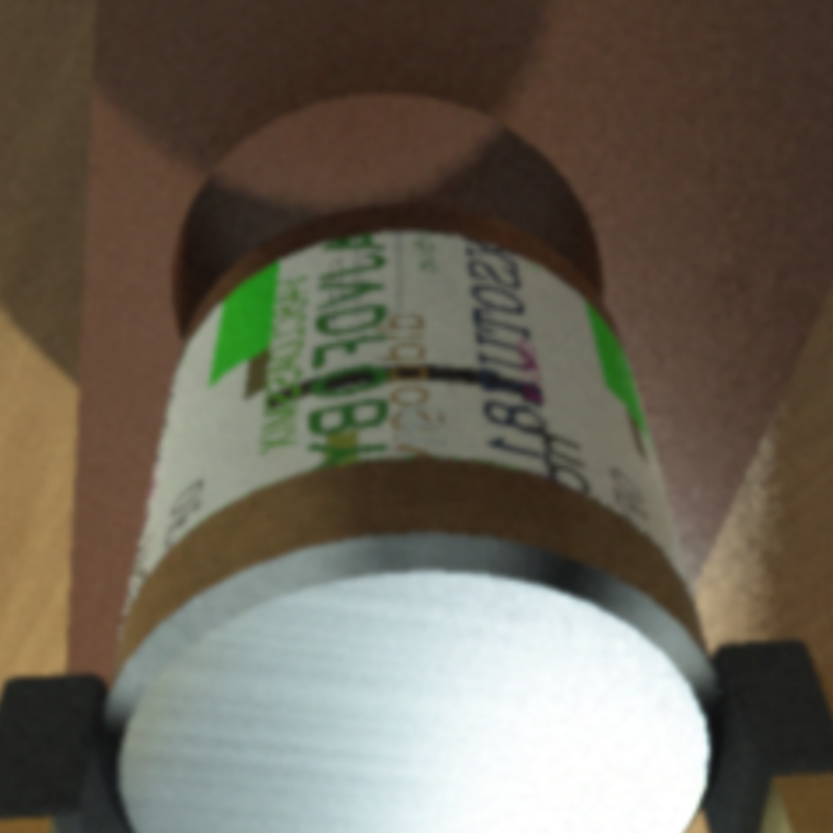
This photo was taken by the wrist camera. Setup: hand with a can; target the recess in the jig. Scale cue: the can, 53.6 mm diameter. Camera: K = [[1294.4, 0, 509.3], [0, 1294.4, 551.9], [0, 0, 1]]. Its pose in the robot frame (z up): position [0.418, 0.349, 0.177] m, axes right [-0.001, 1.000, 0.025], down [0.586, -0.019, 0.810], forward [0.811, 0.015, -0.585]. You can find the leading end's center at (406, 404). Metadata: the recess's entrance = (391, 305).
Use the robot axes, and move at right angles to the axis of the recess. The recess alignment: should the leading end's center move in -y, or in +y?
-y
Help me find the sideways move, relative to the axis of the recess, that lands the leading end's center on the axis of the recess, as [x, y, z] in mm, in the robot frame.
[0.1, -1.4, 0.1]
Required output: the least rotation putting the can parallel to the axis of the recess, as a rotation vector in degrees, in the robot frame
[0, 0, 0]
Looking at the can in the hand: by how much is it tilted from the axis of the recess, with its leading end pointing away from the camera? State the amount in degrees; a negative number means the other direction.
0
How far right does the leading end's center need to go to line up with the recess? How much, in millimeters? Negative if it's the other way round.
-1.4
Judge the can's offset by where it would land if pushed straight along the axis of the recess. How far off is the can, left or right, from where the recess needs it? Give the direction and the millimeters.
1.4 mm right
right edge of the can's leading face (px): (611, 399)
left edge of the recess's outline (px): (173, 310)
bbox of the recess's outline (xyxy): [171, 94, 602, 476]
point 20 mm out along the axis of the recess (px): (393, 389)
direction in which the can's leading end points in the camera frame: [-0.08, -0.65, 0.76]
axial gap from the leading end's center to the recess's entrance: 23.6 mm
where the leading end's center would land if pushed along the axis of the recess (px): (401, 304)
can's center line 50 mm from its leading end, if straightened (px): (420, 716)
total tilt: 0 degrees
